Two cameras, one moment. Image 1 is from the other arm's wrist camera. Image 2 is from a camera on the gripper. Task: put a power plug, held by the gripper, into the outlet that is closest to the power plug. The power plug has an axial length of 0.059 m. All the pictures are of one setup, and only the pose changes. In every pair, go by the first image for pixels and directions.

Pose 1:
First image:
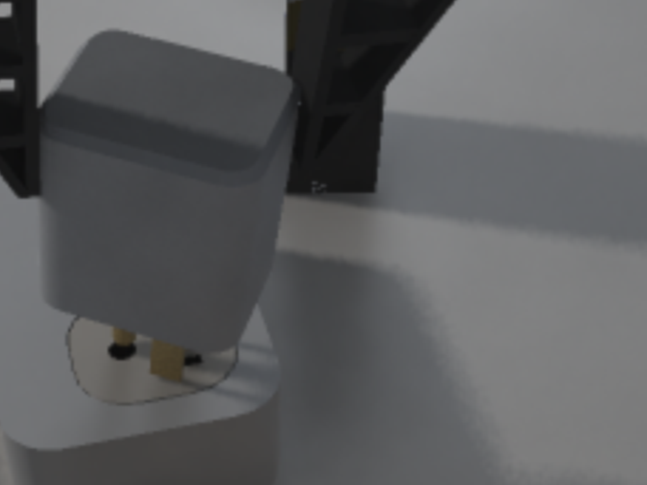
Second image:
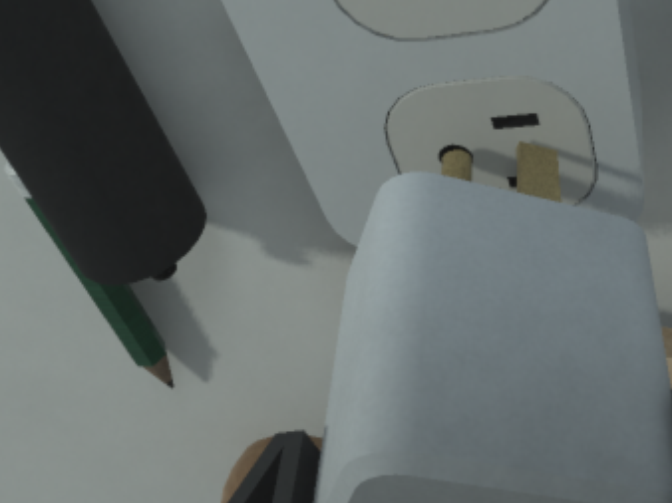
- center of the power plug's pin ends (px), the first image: (152, 346)
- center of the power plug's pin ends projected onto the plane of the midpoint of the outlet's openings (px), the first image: (152, 350)

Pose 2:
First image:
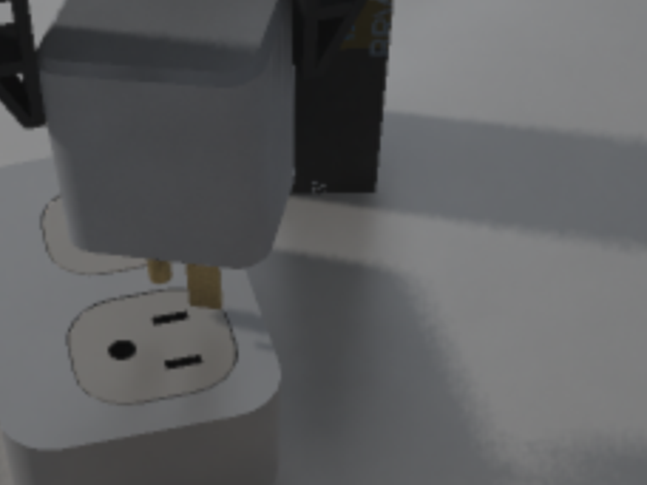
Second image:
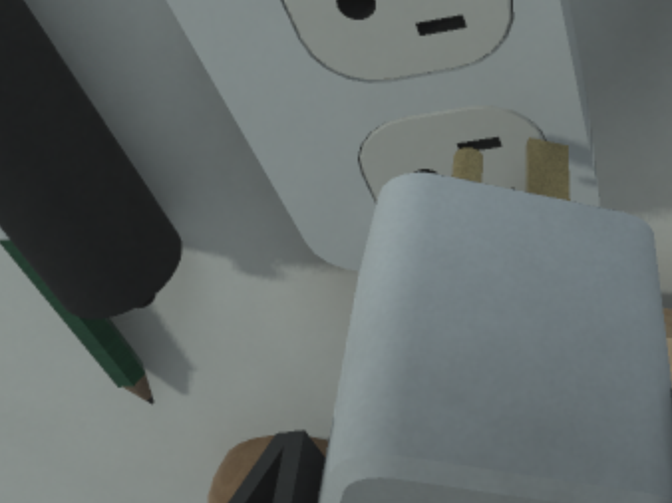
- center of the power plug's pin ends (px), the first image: (189, 281)
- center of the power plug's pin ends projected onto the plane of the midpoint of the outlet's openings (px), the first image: (190, 307)

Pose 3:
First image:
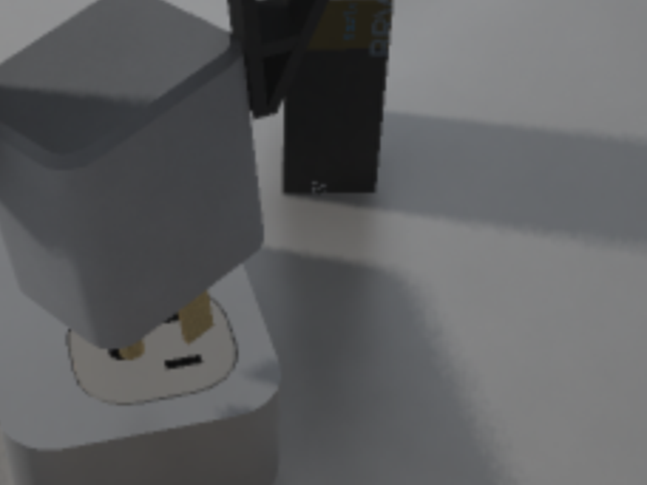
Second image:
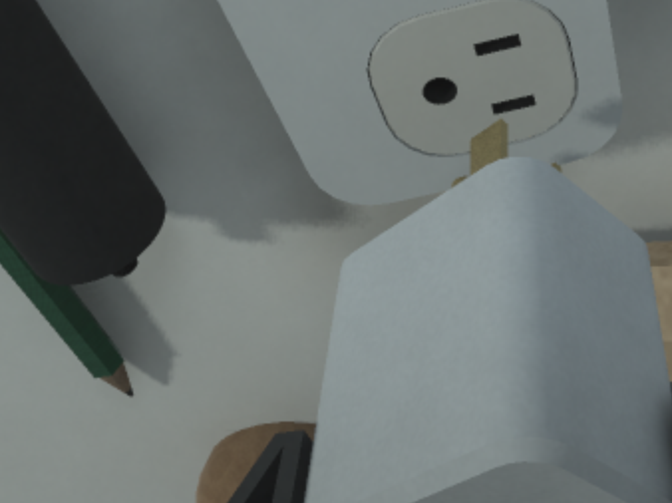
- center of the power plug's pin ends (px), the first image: (156, 334)
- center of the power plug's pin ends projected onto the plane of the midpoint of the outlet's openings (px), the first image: (159, 375)
